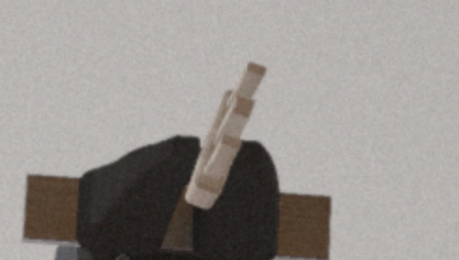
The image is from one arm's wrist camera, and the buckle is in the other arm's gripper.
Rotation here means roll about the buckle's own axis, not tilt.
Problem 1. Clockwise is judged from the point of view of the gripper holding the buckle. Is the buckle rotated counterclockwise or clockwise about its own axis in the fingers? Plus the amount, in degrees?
counterclockwise, 16 deg

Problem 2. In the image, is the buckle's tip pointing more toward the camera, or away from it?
toward

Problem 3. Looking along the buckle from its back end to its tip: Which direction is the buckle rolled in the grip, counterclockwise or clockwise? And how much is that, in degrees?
counterclockwise, 16 deg

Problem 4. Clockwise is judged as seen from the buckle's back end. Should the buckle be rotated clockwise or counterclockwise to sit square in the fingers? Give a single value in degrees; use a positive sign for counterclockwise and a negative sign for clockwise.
-16

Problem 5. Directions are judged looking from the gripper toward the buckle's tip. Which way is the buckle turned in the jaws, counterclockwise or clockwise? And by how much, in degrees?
counterclockwise, 16 deg
